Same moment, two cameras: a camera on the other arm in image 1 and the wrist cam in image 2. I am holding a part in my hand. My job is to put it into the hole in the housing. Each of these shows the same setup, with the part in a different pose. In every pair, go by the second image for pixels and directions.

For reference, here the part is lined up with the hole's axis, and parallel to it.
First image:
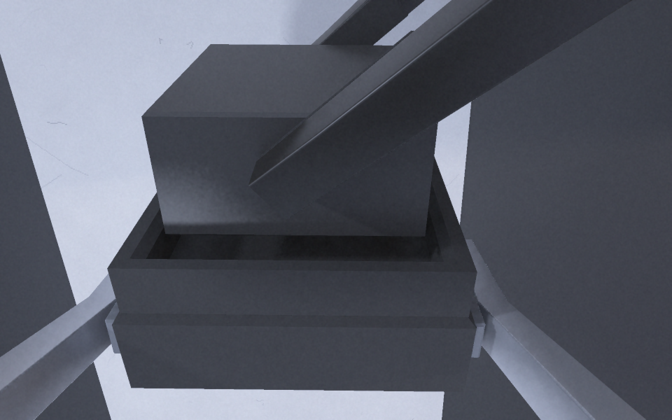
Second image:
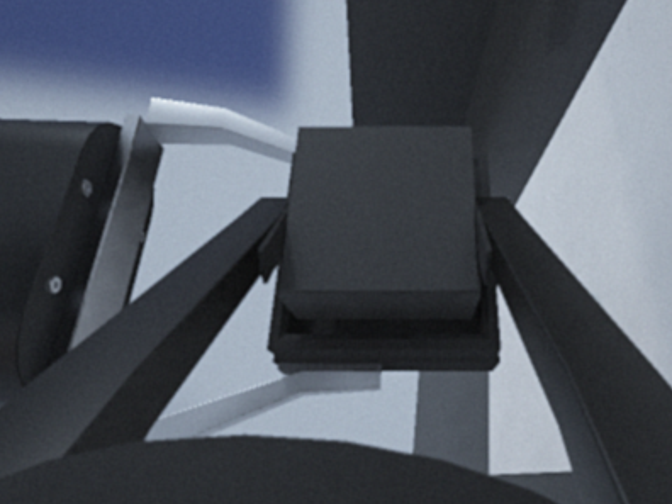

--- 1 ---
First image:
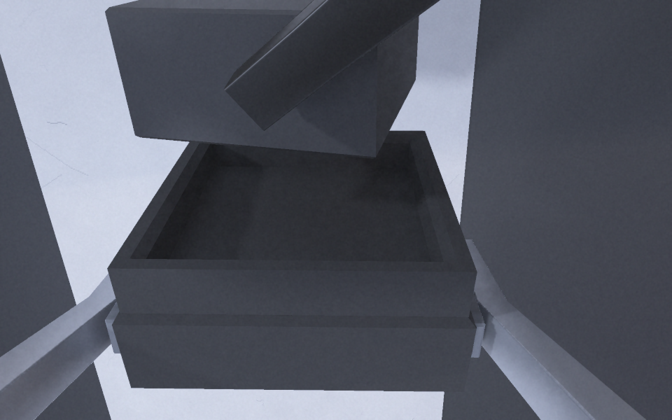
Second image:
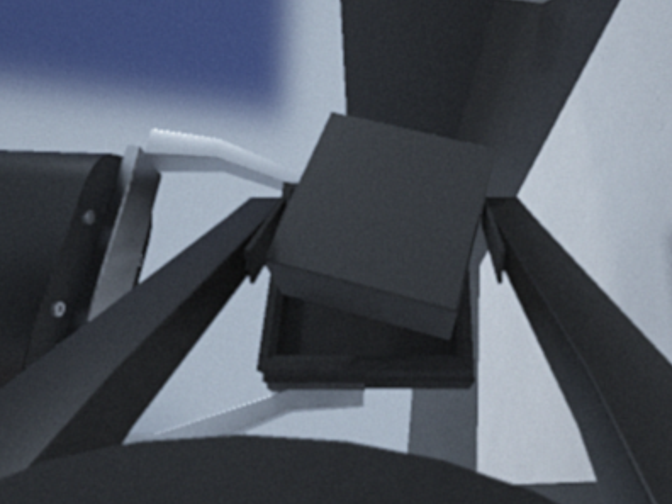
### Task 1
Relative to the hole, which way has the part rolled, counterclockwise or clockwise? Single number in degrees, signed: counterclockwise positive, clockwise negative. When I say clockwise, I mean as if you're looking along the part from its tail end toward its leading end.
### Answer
-15
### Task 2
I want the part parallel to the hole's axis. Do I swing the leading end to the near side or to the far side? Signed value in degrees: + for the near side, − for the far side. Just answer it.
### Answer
-2
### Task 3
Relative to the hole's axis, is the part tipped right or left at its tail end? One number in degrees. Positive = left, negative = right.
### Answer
-1
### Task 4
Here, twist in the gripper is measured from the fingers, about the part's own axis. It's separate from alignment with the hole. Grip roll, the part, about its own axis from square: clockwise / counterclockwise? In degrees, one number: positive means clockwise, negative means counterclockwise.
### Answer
15
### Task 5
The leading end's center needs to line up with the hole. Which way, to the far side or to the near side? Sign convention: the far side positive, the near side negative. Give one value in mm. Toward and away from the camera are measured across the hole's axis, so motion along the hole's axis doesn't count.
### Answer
-1.2
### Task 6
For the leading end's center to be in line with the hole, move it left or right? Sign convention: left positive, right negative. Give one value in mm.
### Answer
8.1
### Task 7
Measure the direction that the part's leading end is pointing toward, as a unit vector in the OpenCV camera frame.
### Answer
[-0.02, 0.49, 0.87]

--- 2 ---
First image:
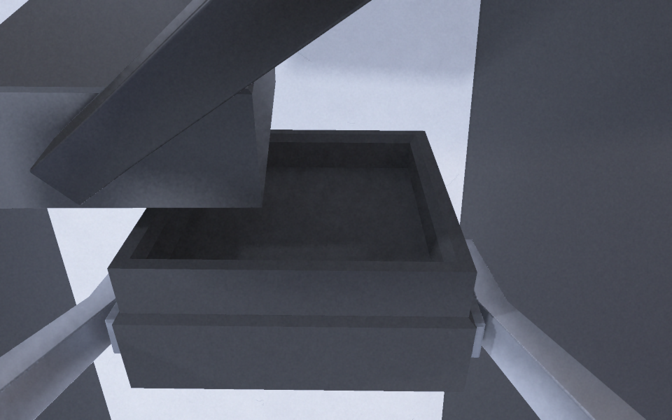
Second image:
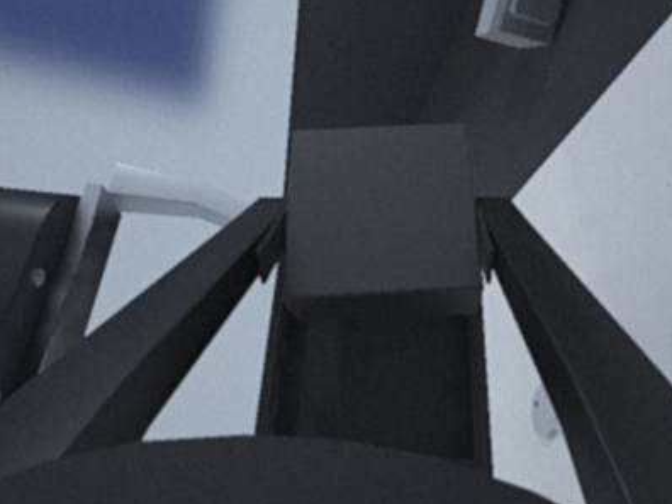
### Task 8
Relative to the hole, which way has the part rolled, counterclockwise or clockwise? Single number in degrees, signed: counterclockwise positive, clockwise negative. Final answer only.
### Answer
3
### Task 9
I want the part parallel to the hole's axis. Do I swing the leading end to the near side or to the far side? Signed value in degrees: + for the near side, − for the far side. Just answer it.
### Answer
5
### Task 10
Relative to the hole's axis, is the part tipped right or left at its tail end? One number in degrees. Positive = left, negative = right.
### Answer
10
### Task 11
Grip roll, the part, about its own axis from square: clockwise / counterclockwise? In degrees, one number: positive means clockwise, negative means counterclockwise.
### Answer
-3
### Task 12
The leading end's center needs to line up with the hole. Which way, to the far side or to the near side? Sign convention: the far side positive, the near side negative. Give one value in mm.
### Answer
-32.5
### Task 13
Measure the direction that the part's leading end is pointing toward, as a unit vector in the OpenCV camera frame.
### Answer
[0.00, 0.44, 0.90]

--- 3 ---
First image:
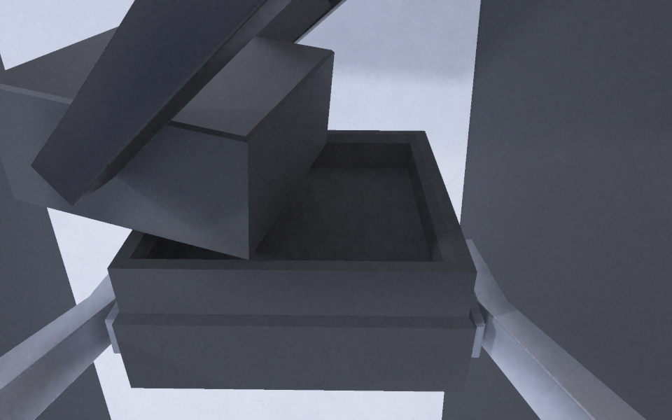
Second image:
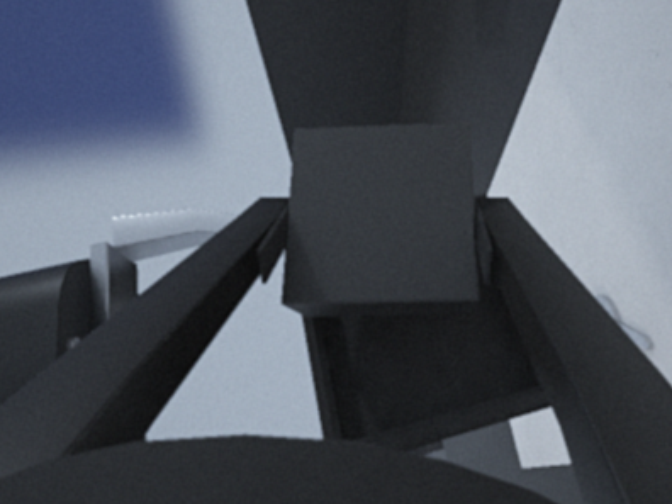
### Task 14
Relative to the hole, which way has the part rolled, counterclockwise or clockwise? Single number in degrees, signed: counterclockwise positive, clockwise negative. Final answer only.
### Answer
-15
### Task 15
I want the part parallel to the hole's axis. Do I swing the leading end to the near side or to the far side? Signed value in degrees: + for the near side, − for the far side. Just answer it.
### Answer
6
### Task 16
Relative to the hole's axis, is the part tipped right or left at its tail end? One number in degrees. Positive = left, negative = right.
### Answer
3
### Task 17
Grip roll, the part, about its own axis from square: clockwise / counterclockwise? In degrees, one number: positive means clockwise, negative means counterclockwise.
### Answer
-1
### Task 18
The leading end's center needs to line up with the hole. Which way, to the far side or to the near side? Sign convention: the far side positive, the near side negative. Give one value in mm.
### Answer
-26.7
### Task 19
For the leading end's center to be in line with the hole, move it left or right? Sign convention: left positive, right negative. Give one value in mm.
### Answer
-5.5
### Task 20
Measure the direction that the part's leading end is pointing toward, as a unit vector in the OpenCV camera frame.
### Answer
[0.05, 0.33, 0.94]

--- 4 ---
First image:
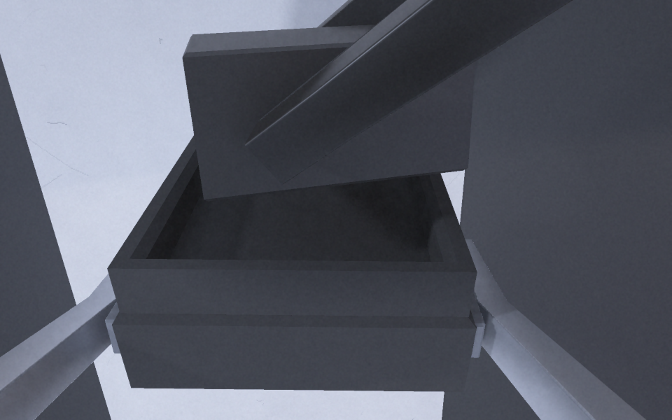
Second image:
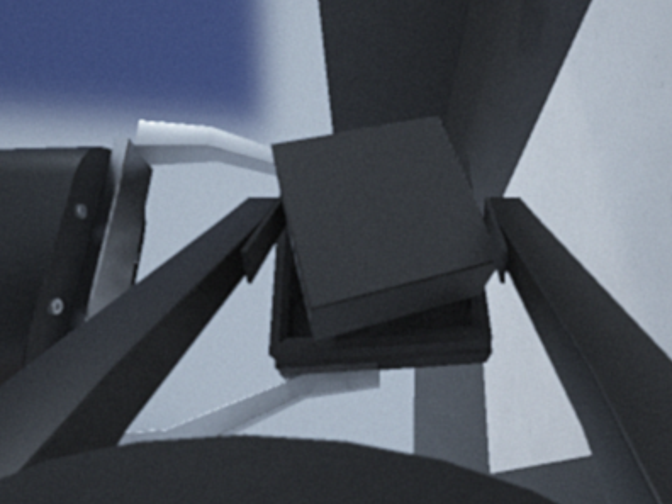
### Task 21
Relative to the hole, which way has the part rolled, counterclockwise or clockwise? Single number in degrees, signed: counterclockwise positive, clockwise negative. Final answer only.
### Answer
14
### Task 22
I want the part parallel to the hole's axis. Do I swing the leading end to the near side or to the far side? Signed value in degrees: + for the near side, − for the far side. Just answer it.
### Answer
-1
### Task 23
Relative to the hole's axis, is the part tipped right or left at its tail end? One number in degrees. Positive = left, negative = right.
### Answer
-8
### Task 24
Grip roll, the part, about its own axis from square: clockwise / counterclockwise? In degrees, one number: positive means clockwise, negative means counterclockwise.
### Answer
-19
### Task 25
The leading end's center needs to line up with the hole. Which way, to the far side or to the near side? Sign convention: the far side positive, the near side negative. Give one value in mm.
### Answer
3.3
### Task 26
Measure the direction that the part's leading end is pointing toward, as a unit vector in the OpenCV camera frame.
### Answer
[-0.13, 0.50, 0.85]
